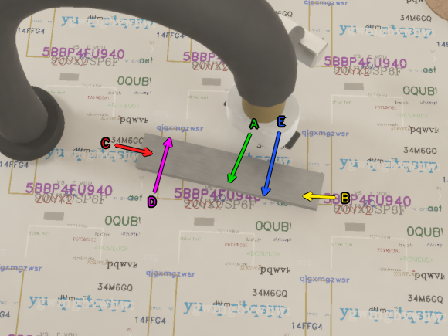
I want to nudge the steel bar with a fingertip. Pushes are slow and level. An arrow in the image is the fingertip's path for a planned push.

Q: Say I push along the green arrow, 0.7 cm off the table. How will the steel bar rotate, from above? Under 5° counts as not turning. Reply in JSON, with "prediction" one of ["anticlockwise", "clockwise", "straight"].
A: {"prediction": "clockwise"}
